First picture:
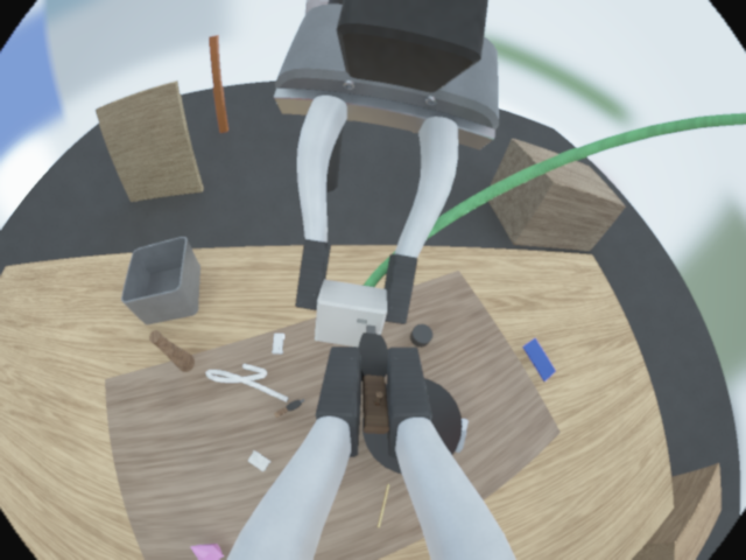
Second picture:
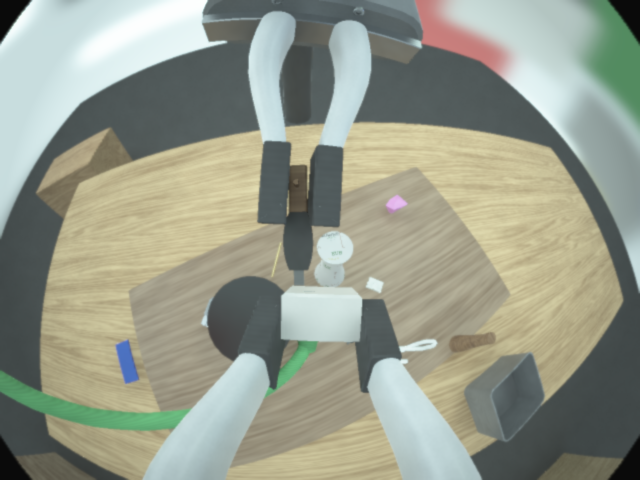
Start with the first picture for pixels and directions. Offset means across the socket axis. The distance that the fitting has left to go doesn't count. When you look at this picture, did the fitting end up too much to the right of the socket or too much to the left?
right
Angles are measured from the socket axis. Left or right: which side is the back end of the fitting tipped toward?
Right
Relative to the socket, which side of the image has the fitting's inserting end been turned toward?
Left
